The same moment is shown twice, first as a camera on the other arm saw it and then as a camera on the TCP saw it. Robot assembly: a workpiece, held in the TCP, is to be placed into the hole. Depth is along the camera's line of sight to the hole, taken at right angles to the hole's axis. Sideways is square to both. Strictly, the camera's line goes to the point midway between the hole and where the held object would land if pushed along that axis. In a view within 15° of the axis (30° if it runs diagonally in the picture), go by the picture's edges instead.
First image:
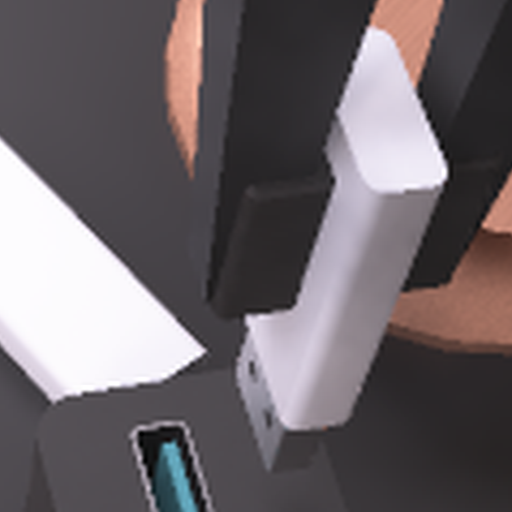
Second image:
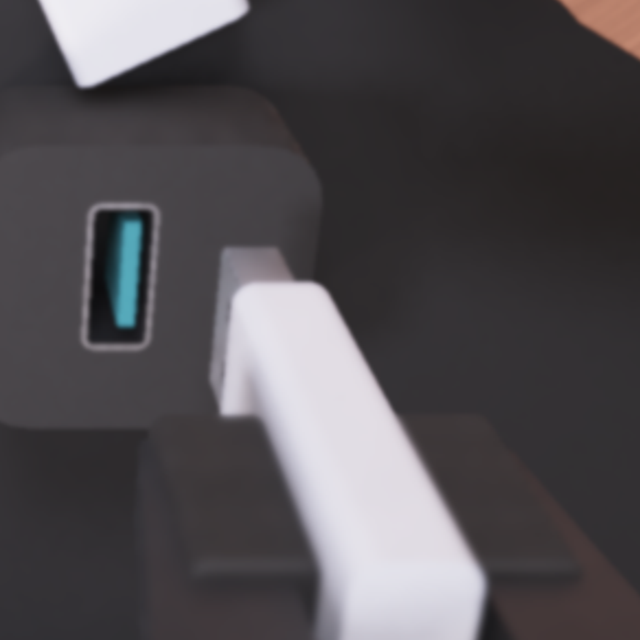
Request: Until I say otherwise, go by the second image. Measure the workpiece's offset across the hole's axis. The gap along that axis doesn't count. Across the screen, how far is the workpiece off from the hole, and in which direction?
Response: 9 mm to the right
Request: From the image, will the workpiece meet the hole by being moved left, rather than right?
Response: Yes
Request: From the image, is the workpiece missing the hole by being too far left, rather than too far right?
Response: No
